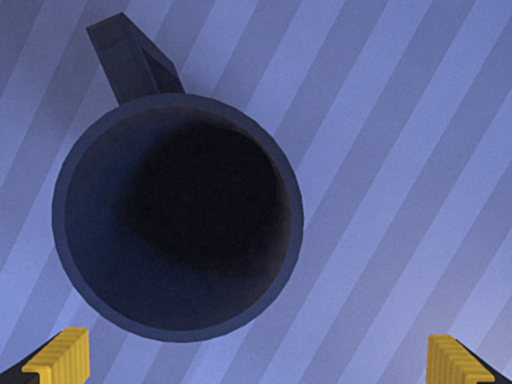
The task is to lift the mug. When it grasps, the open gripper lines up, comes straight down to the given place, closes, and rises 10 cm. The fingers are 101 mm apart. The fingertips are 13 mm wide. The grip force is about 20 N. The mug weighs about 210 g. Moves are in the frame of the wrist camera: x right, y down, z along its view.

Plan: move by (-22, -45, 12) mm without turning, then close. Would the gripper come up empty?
No.

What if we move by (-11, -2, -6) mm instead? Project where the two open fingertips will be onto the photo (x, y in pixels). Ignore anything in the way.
(44, 352) and (397, 360)

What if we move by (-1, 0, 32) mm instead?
(122, 317) and (386, 322)
